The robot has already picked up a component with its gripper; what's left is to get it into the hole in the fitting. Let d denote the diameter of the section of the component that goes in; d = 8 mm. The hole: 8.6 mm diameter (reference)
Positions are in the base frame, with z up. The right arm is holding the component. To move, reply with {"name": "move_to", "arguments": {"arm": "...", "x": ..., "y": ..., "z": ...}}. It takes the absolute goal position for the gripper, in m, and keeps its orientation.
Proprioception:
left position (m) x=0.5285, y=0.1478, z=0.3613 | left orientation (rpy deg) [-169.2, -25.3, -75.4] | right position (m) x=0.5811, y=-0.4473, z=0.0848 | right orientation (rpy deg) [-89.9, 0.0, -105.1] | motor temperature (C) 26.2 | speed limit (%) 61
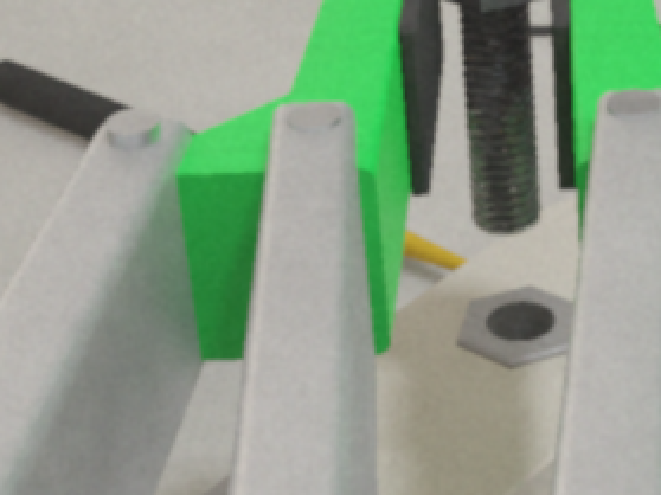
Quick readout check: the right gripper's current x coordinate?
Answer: 0.5811
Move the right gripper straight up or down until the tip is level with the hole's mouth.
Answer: {"name": "move_to", "arguments": {"arm": "right", "x": 0.5811, "y": -0.4473, "z": 0.0633}}
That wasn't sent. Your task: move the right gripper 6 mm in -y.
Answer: {"name": "move_to", "arguments": {"arm": "right", "x": 0.5811, "y": -0.4533, "z": 0.0848}}
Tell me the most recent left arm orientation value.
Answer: [-169.2, -25.3, -75.4]
